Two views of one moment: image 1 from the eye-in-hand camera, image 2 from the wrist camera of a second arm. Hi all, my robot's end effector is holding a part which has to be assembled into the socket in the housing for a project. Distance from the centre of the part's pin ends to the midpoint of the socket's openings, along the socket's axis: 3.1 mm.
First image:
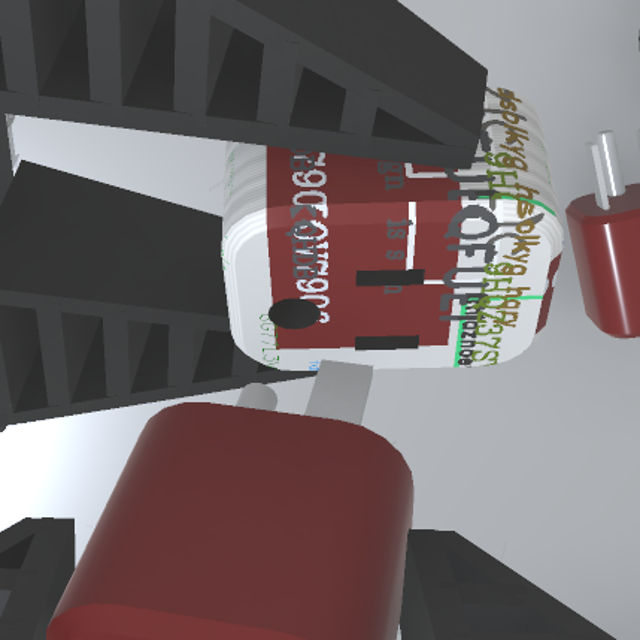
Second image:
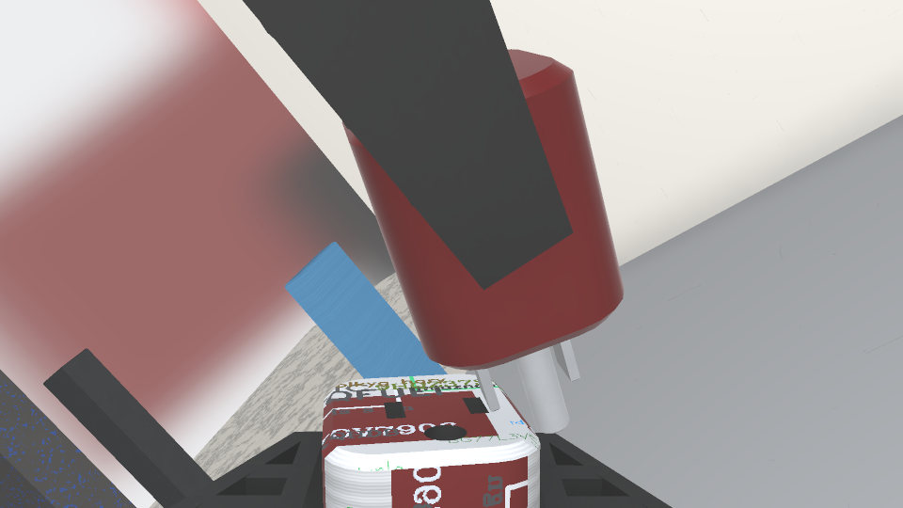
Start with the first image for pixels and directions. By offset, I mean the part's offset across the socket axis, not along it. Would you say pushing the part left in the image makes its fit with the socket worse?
Yes
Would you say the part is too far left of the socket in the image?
Yes
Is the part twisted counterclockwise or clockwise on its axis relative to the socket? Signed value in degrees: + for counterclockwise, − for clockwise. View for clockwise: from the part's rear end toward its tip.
+0.4
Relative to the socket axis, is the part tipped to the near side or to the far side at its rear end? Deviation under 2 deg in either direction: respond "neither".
Near side
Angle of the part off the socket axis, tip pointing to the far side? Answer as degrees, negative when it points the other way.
+18.9
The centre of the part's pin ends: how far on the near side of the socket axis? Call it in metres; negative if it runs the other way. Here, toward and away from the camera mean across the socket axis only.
-0.0141
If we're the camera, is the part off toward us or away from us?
away from us
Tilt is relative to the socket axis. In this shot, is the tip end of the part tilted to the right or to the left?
It's tilted to the right.
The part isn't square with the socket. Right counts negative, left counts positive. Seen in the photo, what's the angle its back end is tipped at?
11.7°
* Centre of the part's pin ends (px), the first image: (306, 401)
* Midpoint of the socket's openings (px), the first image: (344, 312)
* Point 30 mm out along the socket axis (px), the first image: (355, 553)
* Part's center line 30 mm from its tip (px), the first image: (248, 583)
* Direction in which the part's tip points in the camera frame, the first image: [0.22, -0.51, 0.83]
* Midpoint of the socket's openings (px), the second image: (439, 418)
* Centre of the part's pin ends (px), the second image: (540, 403)
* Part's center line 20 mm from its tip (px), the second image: (504, 283)
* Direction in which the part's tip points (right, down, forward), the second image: [0.29, 0.89, 0.36]
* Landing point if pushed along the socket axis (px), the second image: (540, 424)
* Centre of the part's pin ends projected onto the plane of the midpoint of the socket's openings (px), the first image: (305, 380)
